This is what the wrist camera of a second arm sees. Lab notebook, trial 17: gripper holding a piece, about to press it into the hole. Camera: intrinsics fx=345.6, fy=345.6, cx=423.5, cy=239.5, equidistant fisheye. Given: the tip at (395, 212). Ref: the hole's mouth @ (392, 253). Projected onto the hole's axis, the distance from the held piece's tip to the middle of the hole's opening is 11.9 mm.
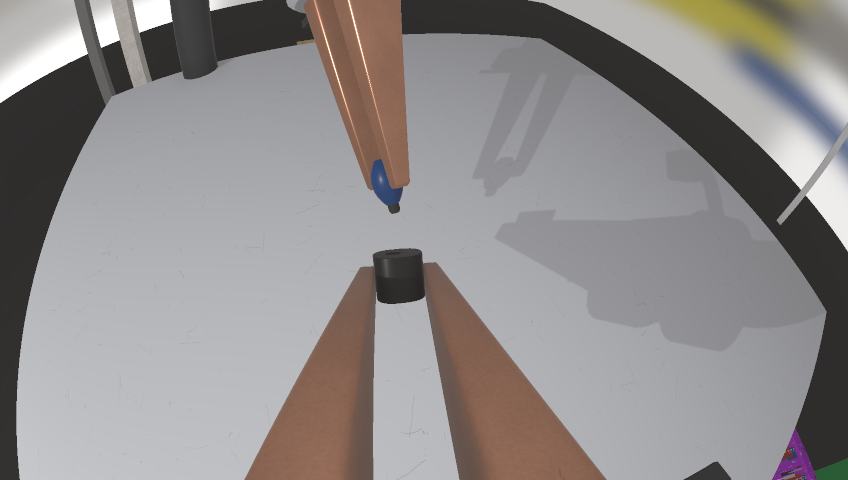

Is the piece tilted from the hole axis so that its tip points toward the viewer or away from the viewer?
away
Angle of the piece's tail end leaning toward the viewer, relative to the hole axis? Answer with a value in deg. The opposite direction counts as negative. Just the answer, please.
+7
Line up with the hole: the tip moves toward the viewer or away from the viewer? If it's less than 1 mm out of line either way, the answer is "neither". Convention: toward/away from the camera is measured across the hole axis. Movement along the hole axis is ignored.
toward
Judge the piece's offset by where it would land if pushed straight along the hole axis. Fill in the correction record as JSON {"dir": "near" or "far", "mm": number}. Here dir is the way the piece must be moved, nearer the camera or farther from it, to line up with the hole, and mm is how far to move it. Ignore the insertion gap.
{"dir": "near", "mm": 50}
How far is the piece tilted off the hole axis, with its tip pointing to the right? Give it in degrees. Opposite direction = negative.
+11
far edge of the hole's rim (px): (392, 251)
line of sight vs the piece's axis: 78 degrees
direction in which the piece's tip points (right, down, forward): [0.24, 0.92, 0.30]
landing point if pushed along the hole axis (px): (397, 235)
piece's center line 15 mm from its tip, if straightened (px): (393, 183)
